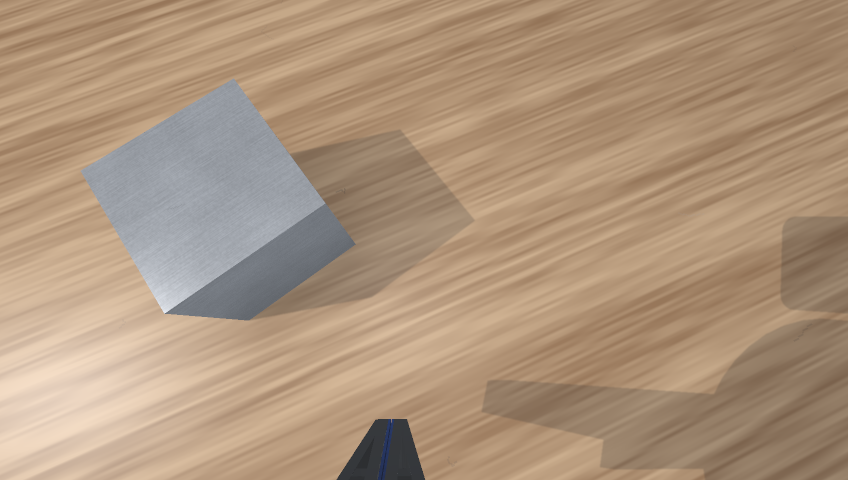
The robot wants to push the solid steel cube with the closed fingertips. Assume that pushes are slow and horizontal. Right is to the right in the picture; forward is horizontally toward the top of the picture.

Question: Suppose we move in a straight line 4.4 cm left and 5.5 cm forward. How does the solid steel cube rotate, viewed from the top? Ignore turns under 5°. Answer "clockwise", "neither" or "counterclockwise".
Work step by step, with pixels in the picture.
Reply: The push goes from (391, 438) to (250, 244).
In the picture, it goes mostly up.
The center of mass is at (242, 214). Projected to the push's height, it's at (225, 202).
The push's line passes through the center of mass.
Pushing up, through the center of mass, slides it with almost no turn.
Answer: neither

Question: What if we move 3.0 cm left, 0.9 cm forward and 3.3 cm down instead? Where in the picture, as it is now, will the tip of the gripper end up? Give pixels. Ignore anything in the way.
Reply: (315, 387)
